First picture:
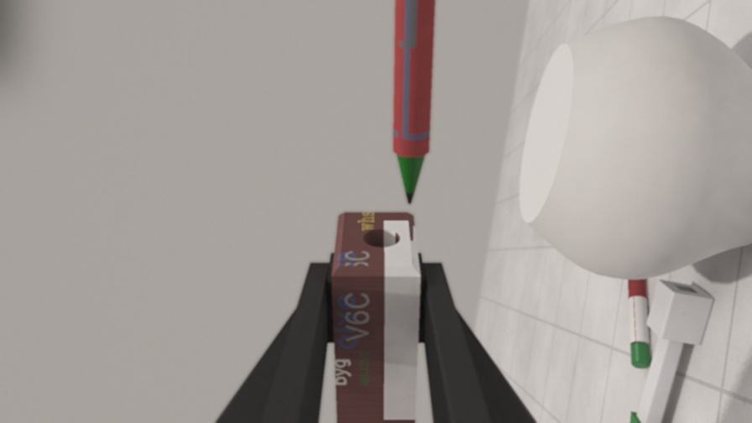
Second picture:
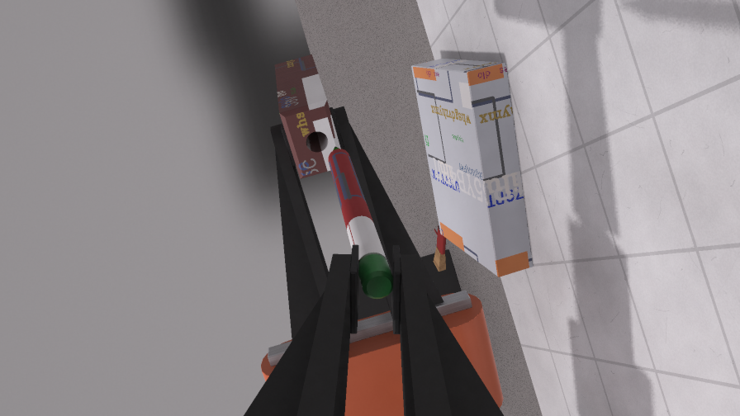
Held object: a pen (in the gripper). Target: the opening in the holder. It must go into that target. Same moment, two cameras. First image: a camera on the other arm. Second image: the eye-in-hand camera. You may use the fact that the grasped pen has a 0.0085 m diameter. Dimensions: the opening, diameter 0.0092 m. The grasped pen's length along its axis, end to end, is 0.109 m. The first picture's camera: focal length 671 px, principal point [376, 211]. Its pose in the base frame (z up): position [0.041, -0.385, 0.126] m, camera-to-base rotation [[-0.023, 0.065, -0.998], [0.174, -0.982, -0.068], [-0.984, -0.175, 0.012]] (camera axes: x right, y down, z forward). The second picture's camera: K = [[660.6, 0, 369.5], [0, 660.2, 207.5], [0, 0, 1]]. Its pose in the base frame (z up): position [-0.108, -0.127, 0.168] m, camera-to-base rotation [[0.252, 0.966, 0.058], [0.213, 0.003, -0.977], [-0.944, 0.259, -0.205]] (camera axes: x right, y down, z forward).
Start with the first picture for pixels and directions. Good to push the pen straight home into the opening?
No. Move the pen 6.7 mm to the left and 0.6 mm away from the viewer. Then push it straight in.
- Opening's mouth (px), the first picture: [381, 238]
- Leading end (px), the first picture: [409, 203]
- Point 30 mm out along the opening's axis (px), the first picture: [382, 122]
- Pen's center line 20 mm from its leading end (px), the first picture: [411, 123]
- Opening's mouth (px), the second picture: [317, 141]
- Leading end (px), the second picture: [335, 147]
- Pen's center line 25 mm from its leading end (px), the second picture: [342, 169]
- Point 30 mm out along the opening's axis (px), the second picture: [323, 168]
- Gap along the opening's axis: 9.9 mm
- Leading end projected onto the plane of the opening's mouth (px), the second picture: [333, 139]
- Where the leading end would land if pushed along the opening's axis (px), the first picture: [408, 239]
